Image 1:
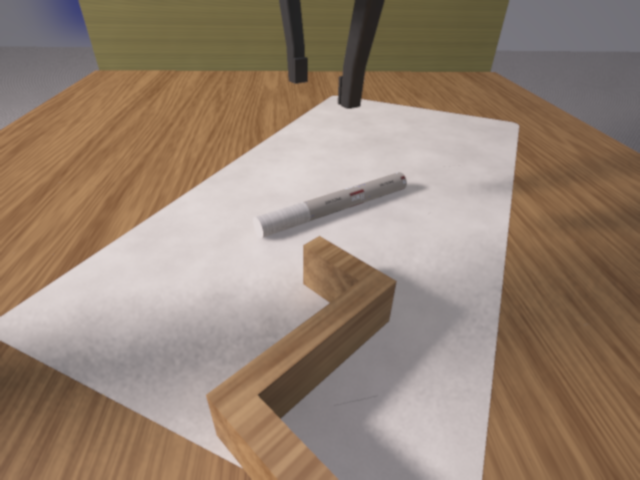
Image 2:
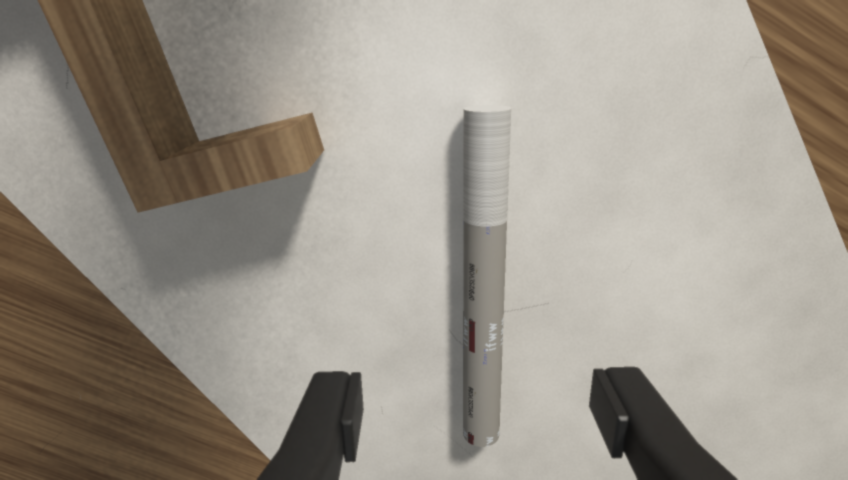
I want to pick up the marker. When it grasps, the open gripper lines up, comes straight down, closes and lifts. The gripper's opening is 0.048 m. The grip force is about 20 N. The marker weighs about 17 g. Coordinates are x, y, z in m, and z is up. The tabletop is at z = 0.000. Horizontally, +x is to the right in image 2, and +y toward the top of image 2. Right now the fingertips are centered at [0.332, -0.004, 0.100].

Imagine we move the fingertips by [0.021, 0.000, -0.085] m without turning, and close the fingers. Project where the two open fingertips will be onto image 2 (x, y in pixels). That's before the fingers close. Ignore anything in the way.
[447, 240] and [580, 238]

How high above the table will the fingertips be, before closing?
0.016 m

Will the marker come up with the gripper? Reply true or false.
false
